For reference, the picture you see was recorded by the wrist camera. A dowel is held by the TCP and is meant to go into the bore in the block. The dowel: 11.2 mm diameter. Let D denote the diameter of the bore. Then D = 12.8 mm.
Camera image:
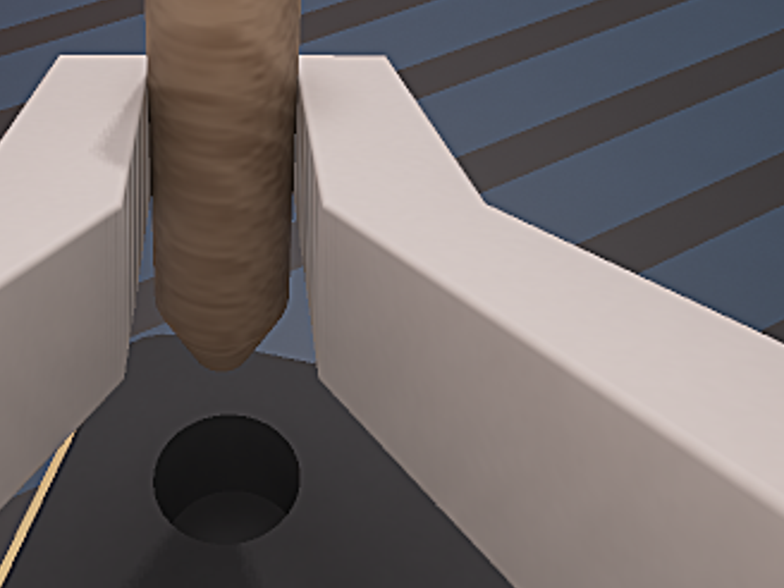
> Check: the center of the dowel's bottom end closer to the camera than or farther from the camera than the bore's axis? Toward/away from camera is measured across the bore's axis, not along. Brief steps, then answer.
Tip at [221, 348], bore at [226, 476]
Gap along the axis ≈ 10.2 mm
Pushed straight in, it lands at [226, 428]
Its miss has a component of 47.7 px farther from the camera
Scale that way ≈ 9.76 px/mm
Offset = 47.7 / 9.76 = 4.9 mm
So: Farther
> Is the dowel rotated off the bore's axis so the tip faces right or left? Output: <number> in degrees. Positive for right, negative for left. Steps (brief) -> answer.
Tip at [221, 348]
30 mm back along its center line: [222, 62]
If it were straight, that would be at [205, 62]
The difference has a component of 17.7 px right
At about 13.58 px/mm, that's 17.7 / 13.58 = 1.3 mm
Its back end leans asin(1.3 / 30) = 2° that way, so its tip points left
So: -2
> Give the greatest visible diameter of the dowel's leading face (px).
57 px
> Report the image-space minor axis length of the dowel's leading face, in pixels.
45 px
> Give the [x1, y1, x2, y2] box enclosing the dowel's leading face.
[193, 326, 249, 371]
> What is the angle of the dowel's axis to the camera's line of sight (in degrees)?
42°
